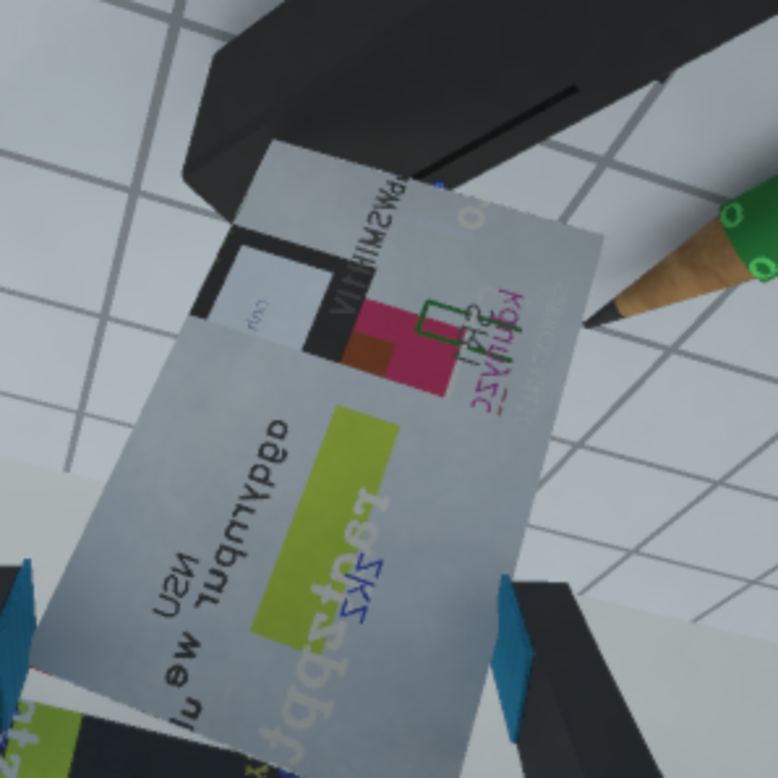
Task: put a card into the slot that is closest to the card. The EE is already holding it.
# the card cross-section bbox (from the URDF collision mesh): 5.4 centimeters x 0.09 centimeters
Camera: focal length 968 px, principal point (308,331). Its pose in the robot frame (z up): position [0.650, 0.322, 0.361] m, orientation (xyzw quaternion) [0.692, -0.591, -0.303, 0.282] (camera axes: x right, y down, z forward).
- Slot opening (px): (425,172)
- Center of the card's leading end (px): (434,186)
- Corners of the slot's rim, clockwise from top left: (299,238), (569,86), (575,93), (305,243)
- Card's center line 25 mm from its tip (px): (384,318)
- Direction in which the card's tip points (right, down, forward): [0.34, -0.83, 0.43]
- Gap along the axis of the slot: 7 mm
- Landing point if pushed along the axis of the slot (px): (434,158)
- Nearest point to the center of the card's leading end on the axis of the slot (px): (425,200)
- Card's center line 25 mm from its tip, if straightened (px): (433,303)

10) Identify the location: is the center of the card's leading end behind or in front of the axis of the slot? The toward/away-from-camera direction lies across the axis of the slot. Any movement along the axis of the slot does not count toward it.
In front

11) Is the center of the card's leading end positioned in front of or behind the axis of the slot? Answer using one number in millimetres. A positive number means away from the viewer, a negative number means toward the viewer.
-3

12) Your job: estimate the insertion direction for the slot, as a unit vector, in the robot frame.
[0.00, 0.00, -1.00]

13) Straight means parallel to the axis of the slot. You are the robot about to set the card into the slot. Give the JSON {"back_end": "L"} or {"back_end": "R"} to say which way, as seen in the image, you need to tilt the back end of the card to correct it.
{"back_end": "R"}

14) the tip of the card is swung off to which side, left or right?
right

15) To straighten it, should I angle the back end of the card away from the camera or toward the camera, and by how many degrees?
Toward the camera, 12 degrees

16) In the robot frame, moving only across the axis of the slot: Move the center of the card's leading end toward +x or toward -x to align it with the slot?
-x

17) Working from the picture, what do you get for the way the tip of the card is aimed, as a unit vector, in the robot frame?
[0.25, -0.24, -0.94]

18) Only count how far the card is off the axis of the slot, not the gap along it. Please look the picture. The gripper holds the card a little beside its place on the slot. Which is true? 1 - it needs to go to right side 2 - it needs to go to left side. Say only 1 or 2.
2

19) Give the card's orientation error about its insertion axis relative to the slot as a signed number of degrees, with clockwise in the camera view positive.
43°

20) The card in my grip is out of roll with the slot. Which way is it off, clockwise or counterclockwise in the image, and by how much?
Clockwise, by 43°.

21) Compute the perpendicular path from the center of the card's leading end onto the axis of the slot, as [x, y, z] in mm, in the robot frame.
[-3.0, 0.8, 0.0]
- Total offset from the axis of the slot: 3 mm
